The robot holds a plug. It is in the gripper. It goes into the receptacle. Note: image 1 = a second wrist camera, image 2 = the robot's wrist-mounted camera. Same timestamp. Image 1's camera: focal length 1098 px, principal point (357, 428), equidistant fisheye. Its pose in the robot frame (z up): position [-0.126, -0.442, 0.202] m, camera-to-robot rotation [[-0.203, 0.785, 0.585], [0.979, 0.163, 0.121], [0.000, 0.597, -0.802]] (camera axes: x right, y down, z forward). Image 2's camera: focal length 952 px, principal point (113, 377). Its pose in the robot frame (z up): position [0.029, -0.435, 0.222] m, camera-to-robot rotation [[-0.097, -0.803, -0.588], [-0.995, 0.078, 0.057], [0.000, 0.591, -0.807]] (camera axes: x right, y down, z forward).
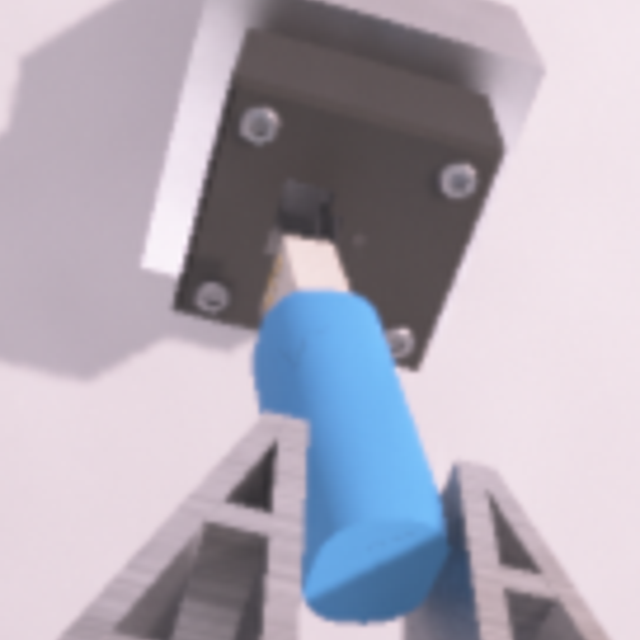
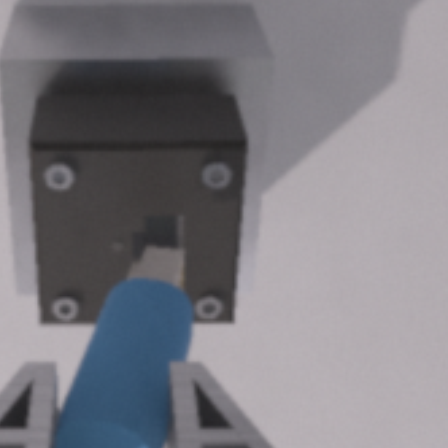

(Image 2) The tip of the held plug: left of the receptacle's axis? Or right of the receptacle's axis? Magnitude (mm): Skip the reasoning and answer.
0.3 mm left

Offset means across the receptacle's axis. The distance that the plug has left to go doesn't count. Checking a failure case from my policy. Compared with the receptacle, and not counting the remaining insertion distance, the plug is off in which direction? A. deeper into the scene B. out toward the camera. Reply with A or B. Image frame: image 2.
B

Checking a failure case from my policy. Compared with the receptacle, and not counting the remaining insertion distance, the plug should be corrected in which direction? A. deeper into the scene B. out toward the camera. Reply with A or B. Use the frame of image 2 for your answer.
A

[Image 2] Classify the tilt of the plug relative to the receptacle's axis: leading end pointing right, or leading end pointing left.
right

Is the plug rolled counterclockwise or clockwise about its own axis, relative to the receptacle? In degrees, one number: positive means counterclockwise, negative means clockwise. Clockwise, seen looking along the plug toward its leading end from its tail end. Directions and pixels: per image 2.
0

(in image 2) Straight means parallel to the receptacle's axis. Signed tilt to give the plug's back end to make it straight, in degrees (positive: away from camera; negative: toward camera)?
+2°
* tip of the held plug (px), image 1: (295, 276)
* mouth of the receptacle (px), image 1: (299, 223)
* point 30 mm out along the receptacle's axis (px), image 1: (288, 335)
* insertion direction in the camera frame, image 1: [0.00, -0.60, 0.80]
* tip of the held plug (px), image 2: (164, 277)
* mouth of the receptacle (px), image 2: (163, 244)
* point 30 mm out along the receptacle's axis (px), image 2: (170, 333)
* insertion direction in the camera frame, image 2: [0.00, -0.59, 0.81]
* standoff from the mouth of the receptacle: 13.7 mm
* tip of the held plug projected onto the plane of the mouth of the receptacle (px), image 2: (161, 240)
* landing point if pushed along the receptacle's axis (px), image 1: (300, 229)

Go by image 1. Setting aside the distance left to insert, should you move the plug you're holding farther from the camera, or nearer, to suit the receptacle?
Nearer

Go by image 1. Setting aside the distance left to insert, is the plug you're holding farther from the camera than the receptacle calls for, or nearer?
Farther
